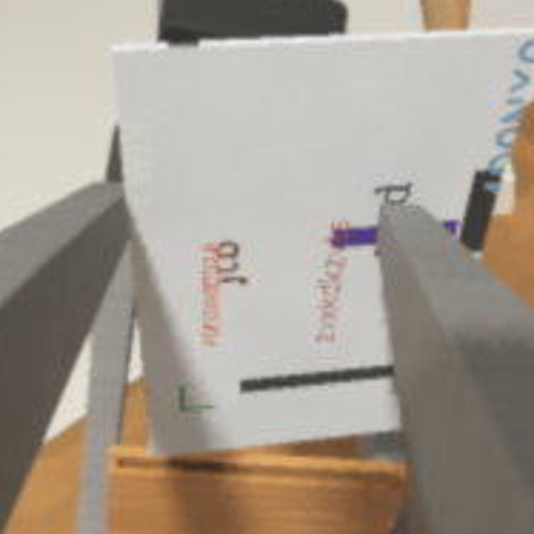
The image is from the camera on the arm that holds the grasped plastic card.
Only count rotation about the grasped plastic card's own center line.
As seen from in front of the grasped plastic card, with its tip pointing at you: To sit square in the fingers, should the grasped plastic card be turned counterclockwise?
yes
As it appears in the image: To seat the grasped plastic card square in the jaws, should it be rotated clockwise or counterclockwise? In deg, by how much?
clockwise, 12°
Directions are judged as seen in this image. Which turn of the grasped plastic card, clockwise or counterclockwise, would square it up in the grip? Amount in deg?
clockwise, 12°
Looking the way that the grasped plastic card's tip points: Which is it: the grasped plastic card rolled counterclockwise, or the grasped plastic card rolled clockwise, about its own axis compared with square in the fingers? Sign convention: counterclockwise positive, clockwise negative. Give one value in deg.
12
